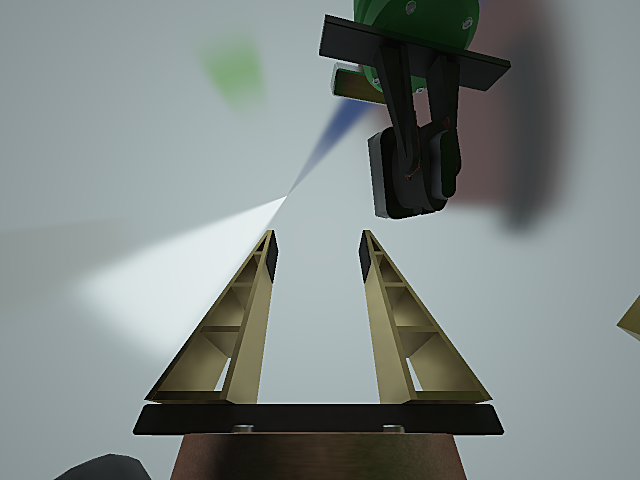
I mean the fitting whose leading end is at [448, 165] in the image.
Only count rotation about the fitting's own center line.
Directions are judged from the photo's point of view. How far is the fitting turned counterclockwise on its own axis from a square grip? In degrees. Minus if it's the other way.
+15
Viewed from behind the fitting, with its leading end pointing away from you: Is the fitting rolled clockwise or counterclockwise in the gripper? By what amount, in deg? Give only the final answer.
Clockwise, 15°
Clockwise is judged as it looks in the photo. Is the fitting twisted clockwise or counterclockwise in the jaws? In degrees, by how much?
Counterclockwise, 15°
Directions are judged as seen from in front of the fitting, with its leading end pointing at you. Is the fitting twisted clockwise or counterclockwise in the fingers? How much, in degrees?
Counterclockwise, 15°
